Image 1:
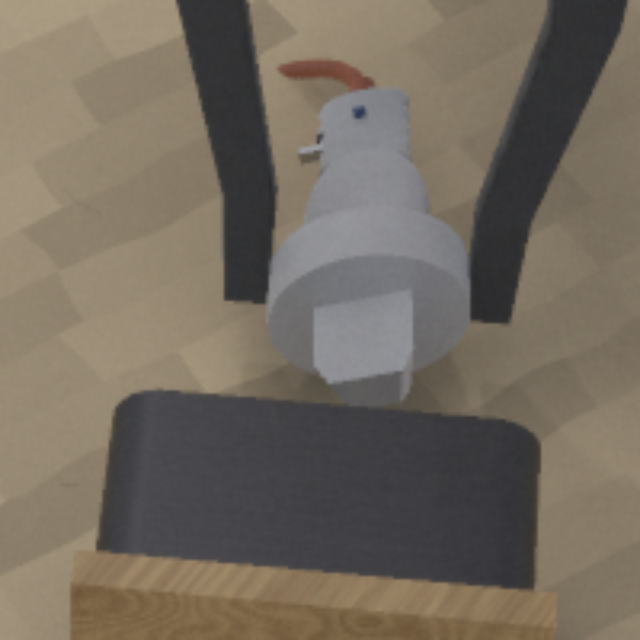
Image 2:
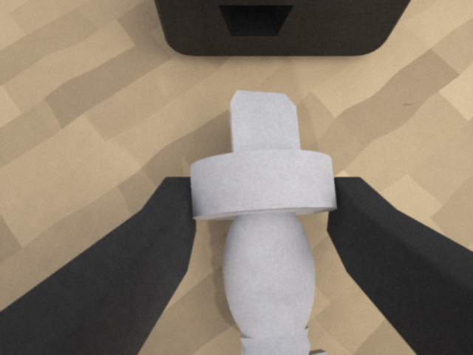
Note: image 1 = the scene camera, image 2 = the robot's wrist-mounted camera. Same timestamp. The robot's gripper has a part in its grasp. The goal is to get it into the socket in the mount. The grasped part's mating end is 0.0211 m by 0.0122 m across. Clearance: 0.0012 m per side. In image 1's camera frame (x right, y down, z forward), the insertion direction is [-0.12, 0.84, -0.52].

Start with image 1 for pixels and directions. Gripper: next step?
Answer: Swing the part's back end 4 deg right and 7 deg closer to the camera, pivoting on its tip. Twist it 18 deg counterclockwise, as seen from its back end. Then push it straight in.
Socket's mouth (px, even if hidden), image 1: (361, 502)
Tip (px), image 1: (370, 392)
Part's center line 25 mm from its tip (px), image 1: (368, 308)
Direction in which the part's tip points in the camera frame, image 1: [-0.06, 0.78, -0.63]
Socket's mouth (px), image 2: (254, 21)
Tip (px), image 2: (255, 97)
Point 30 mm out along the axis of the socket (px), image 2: (256, 100)
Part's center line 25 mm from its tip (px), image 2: (262, 175)
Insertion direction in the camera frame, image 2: [0.00, -0.96, 0.29]
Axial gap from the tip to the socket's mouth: 2.88 cm
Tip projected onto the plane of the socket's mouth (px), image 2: (254, 22)
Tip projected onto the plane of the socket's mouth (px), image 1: (361, 503)

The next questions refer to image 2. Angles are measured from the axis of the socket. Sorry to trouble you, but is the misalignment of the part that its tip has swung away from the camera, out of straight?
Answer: No
